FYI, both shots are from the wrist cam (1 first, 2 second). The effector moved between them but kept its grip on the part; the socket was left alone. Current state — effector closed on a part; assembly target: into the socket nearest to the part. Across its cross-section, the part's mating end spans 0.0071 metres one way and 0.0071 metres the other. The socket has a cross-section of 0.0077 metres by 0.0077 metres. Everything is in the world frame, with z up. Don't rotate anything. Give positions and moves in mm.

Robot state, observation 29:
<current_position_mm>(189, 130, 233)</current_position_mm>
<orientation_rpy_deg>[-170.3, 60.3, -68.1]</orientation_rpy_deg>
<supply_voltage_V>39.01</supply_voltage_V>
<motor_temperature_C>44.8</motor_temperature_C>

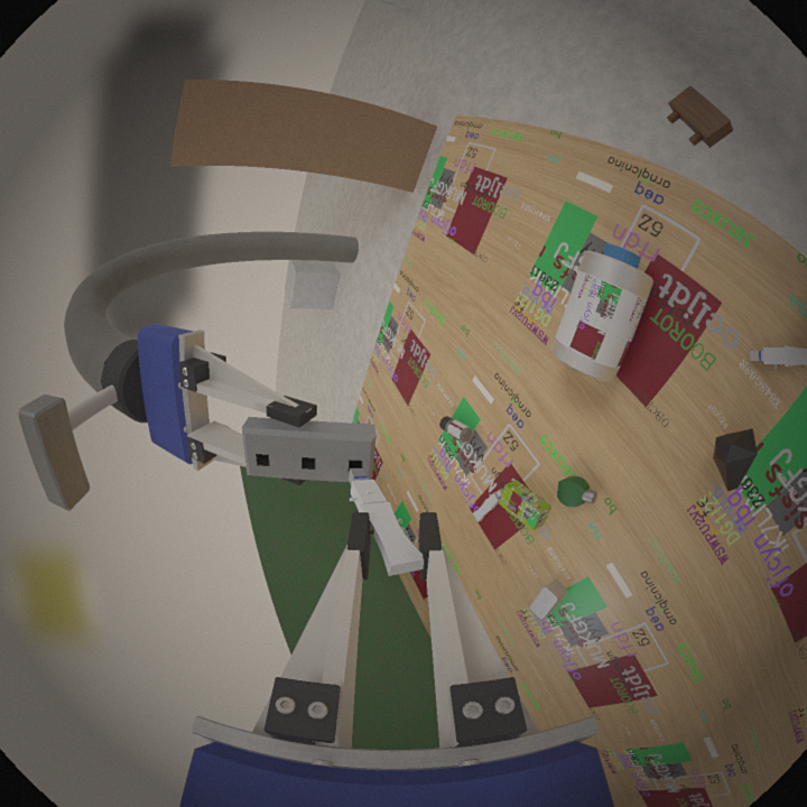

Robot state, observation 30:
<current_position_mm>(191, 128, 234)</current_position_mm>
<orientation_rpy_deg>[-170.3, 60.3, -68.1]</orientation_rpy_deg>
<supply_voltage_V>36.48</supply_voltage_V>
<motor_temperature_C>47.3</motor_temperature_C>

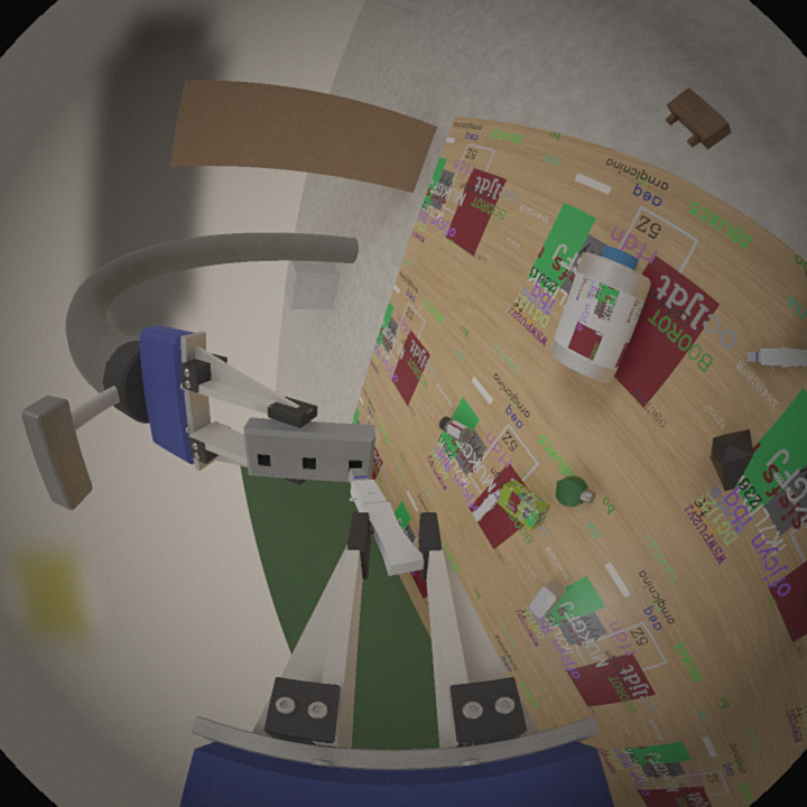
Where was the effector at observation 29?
(189, 130, 233)
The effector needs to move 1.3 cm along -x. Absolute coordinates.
(178, 128, 234)
